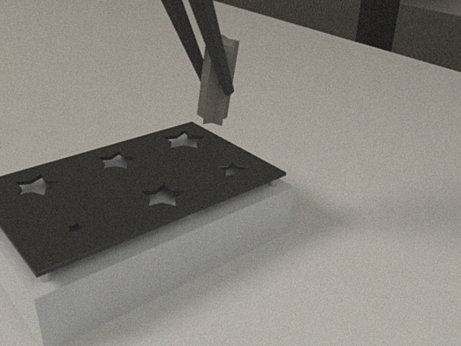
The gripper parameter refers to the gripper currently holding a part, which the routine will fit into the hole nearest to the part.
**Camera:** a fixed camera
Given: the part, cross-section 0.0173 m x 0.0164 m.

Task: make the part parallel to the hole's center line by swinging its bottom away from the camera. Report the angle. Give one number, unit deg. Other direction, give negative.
-7.1
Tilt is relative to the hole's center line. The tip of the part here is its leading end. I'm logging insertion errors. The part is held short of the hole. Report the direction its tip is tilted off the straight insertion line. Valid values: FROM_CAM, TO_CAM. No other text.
FROM_CAM
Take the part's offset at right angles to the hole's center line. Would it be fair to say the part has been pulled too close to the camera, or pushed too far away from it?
pulled
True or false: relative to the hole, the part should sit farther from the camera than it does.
True
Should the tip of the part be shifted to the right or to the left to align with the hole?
Right
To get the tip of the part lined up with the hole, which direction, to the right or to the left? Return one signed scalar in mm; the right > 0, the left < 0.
13
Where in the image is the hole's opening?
[233, 169]
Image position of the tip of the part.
[212, 118]
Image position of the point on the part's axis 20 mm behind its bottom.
[216, 86]
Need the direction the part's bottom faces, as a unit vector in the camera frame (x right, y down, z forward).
[-0.14, 0.80, 0.58]
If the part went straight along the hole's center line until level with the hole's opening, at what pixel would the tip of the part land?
[211, 178]
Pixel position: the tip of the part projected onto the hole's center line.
[235, 110]
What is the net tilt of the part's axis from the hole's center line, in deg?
9.9
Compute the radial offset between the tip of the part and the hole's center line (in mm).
18
